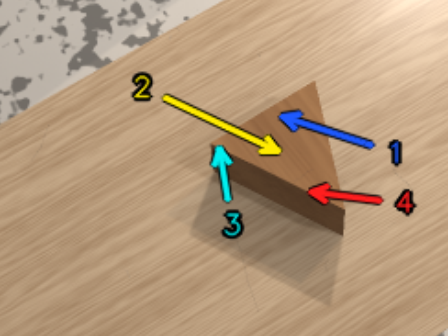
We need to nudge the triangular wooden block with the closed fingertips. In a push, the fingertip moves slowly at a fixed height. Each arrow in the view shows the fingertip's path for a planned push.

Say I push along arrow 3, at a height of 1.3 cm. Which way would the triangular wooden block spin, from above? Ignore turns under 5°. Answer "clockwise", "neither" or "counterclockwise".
clockwise
